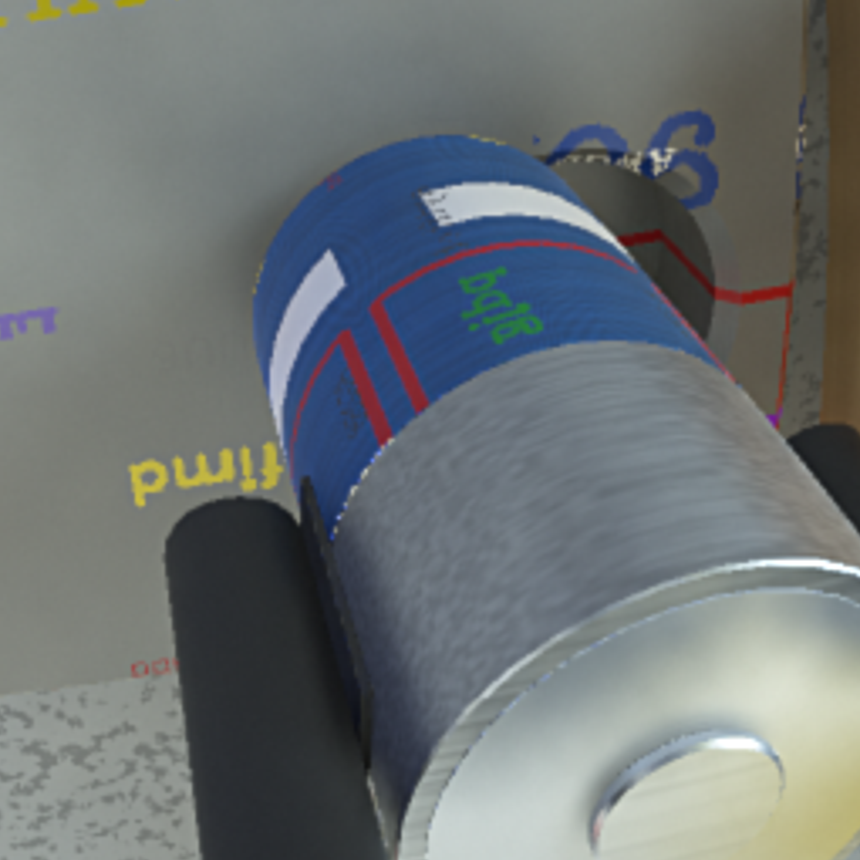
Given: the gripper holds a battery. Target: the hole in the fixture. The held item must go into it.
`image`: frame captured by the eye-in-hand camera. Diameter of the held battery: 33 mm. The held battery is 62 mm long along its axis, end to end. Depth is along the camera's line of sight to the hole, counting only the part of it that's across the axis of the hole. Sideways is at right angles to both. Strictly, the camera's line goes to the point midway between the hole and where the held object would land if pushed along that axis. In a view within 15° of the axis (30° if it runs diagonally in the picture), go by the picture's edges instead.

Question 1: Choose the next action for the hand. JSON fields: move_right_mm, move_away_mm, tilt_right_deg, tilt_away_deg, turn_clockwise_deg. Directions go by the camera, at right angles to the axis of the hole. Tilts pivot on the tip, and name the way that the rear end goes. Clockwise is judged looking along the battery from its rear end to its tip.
{"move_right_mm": 9.2, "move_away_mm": 11.4, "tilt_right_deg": 0, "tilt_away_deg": 0, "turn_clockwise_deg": 0}

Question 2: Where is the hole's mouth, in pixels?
(565, 334)

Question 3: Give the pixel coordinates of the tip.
(430, 305)

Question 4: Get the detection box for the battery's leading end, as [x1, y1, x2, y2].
[251, 133, 598, 458]

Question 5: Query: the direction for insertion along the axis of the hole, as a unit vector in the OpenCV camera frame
[-0.04, -0.44, 0.90]

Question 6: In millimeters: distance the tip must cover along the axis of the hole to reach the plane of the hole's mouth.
1.0 mm

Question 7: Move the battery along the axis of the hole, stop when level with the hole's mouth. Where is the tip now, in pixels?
(428, 300)
